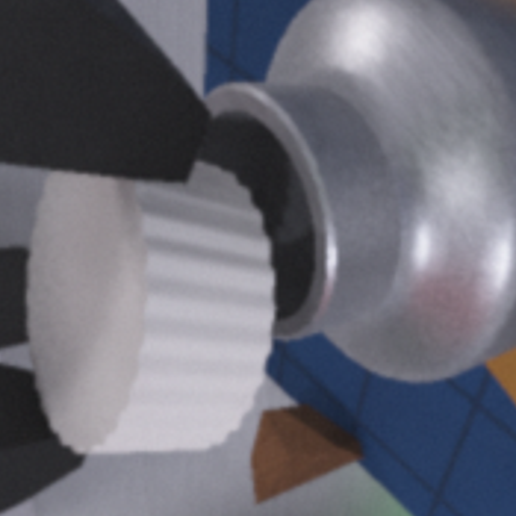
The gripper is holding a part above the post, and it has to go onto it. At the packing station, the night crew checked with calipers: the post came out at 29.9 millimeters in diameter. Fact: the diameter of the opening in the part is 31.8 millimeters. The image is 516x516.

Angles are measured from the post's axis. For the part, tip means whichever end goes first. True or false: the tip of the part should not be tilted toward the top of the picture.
False

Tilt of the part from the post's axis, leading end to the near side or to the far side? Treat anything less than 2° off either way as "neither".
neither

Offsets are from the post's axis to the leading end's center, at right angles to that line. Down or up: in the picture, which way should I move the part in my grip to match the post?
up

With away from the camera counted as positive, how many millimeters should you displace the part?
-8.3 mm
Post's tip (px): (251, 221)
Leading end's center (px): (196, 311)
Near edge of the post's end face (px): (320, 202)
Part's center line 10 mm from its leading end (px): (113, 300)
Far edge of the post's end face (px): (195, 236)
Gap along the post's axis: 6.1 mm
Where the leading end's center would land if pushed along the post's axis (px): (238, 300)
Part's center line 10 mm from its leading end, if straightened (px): (118, 330)
